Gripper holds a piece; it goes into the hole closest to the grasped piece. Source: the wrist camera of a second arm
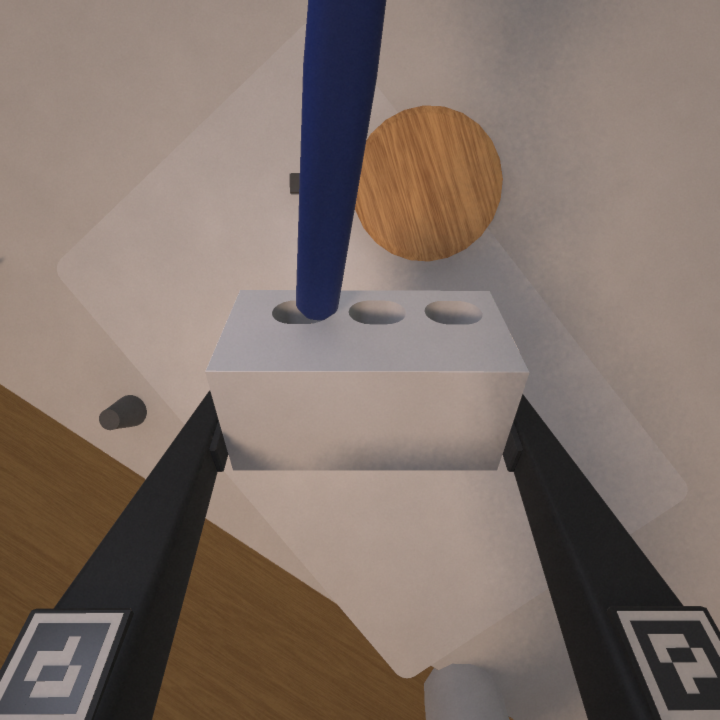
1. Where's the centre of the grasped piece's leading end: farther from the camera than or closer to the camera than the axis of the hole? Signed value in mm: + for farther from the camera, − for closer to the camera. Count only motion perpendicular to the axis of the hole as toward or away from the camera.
-3

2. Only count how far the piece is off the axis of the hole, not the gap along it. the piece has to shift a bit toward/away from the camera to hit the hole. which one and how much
away, 3 mm

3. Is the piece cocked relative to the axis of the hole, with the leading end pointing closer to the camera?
No

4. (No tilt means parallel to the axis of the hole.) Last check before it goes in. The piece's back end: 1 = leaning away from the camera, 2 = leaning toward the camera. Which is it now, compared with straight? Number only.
2

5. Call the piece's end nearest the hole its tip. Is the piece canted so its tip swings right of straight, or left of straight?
Left

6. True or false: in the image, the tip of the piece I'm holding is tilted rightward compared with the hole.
False

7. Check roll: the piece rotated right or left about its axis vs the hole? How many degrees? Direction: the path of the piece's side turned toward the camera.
Left, 1 degree

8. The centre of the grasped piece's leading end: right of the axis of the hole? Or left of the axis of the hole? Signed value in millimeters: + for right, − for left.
4
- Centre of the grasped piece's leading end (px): (316, 313)
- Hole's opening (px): (301, 311)
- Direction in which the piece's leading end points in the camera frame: [-0.15, 0.51, 0.85]
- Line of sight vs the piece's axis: 37 degrees
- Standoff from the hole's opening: 1 mm
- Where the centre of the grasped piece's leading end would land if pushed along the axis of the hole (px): (316, 316)
